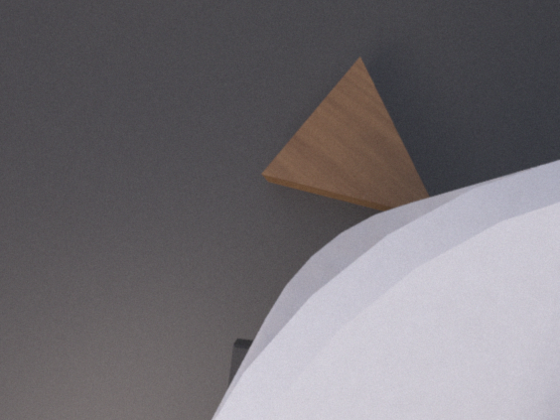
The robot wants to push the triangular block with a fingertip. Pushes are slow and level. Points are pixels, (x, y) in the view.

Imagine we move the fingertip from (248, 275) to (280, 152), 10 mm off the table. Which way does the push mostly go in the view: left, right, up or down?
up

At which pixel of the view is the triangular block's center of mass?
(350, 155)

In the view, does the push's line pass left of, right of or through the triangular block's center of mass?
Left of it

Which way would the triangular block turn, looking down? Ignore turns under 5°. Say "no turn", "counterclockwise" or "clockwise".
clockwise
